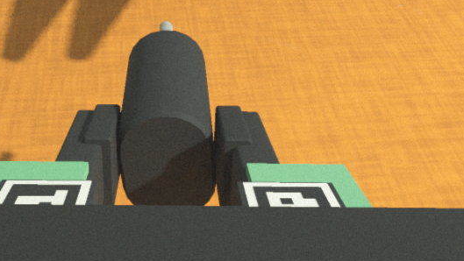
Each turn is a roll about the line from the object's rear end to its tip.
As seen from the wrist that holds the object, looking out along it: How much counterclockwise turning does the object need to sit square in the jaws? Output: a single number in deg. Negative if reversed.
-6
